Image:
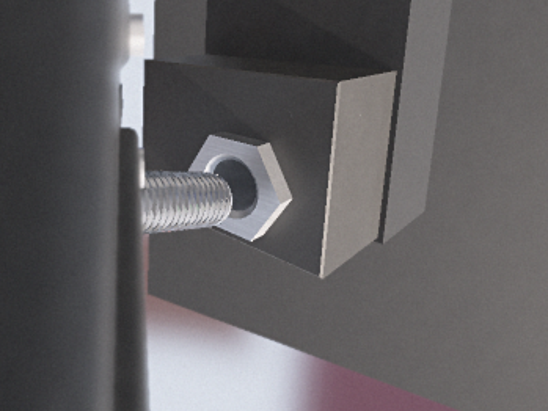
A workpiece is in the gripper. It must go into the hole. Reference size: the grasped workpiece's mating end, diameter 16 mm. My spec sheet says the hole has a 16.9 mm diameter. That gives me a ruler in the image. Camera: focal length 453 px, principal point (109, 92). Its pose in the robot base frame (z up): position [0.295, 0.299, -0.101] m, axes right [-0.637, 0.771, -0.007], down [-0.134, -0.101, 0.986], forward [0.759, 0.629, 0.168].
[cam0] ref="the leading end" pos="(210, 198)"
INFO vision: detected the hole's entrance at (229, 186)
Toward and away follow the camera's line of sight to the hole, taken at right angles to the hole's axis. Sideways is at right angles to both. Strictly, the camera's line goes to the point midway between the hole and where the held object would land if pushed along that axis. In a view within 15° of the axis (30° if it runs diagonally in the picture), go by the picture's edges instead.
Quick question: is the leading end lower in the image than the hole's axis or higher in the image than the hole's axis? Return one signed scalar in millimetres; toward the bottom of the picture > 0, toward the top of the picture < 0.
+1.3
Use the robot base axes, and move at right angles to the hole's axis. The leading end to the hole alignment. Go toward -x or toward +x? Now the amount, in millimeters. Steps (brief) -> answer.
Move toward the bottom of the picture ≈ -1.3 mm, along [-0.56, 0.00, 0.83]
Move further from the camera ≈ 2.0 mm, along [0.83, 0.00, 0.56]
x: -1.3 × -0.56 + 2.0 × 0.83 = 2.4 mm
=> +x, 2.4 mm
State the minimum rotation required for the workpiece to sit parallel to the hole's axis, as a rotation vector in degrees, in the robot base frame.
[-14, 0, 3]
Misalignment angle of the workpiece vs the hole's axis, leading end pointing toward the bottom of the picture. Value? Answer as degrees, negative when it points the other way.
+10
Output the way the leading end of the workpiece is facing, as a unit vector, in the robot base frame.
[0.05, 0.97, 0.25]
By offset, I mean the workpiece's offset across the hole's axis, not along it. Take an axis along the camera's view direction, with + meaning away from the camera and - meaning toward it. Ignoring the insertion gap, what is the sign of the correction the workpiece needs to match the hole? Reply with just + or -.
+
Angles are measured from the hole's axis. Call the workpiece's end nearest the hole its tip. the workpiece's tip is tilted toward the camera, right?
no
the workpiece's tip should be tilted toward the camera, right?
yes
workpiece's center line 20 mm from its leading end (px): (168, 200)
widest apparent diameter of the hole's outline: 55 px
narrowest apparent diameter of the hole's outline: 41 px
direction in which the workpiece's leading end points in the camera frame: [0.71, 0.14, 0.69]
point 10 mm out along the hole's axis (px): (210, 193)
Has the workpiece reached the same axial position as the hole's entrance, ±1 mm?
no
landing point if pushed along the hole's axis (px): (235, 188)
